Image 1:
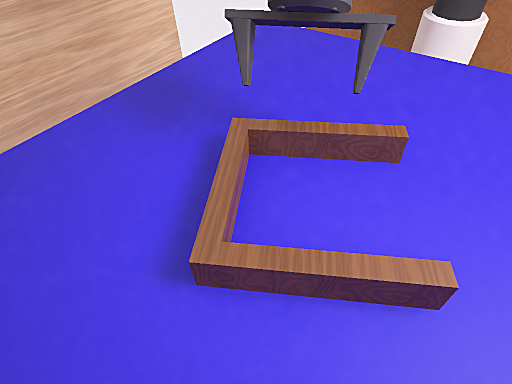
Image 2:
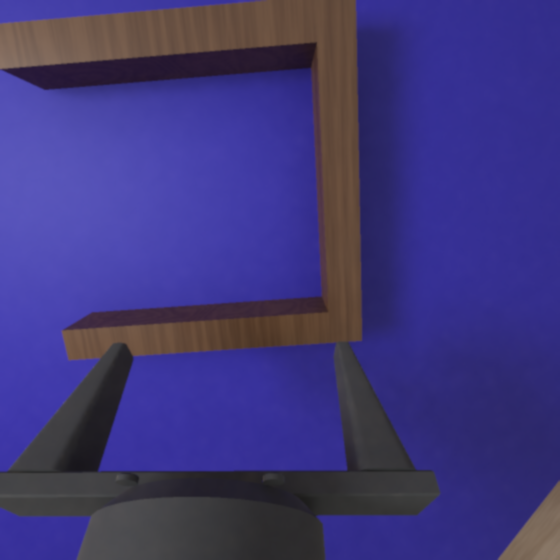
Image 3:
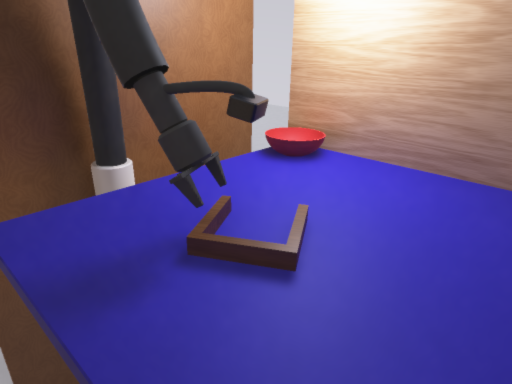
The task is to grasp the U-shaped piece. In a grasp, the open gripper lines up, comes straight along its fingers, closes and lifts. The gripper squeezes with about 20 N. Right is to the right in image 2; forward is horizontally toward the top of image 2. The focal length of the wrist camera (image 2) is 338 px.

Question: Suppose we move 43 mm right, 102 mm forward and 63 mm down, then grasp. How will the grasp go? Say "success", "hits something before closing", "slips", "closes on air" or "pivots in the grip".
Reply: success

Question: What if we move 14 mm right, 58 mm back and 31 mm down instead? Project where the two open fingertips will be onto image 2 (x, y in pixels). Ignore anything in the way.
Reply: [195, 428] and [349, 427]

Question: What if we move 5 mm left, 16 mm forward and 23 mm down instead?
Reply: [137, 294] and [316, 293]

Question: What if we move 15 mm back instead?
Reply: [133, 384] and [333, 383]

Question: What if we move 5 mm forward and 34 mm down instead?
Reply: [159, 311] and [324, 310]
